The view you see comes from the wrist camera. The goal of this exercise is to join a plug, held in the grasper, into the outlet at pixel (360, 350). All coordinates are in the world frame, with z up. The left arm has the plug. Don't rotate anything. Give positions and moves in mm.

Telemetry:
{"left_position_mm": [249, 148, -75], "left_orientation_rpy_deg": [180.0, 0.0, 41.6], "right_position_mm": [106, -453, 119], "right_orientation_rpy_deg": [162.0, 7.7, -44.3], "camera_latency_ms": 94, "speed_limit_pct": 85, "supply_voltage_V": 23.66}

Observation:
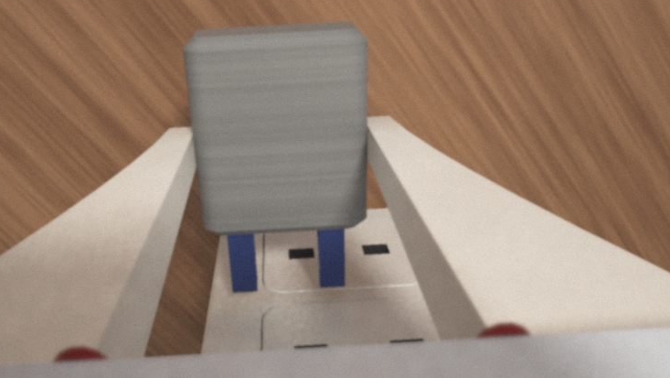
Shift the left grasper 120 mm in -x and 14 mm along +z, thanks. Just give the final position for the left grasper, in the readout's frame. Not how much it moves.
[129, 148, -61]
